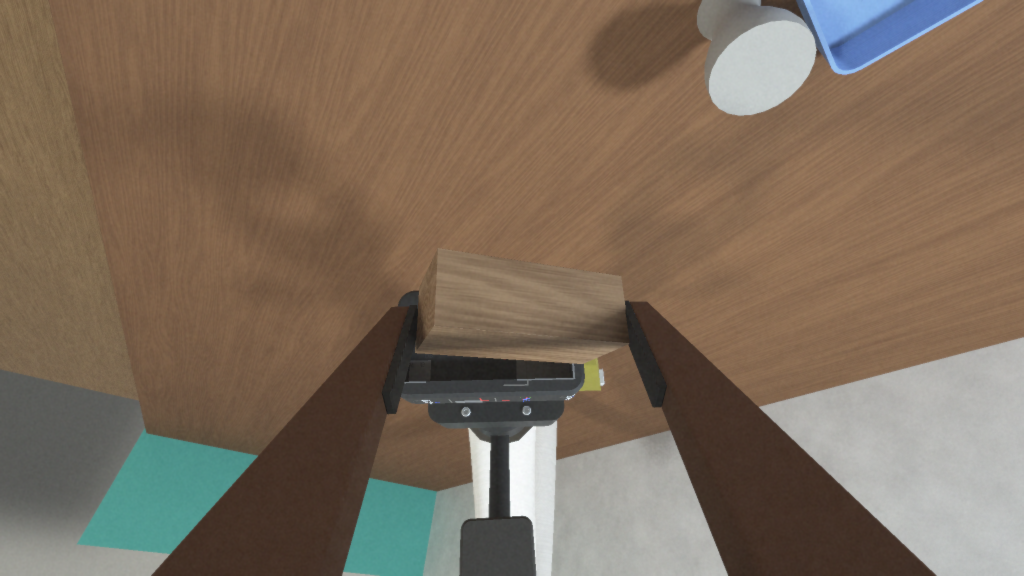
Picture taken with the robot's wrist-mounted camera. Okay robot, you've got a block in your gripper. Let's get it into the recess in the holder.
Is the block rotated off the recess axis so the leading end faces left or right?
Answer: Left
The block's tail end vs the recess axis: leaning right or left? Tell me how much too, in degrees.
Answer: Right, 21 degrees
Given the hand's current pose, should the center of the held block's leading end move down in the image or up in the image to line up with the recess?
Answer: Down
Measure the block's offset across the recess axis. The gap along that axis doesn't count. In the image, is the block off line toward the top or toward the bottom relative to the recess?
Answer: Toward the top
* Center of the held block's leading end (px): (504, 327)
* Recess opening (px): (488, 345)
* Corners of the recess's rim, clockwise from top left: (408, 314), (568, 311), (573, 377), (403, 381)
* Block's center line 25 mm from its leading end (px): (534, 301)
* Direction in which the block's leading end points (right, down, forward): [-0.37, 0.38, 0.85]
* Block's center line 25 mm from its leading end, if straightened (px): (502, 300)
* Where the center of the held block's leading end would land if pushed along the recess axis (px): (504, 342)
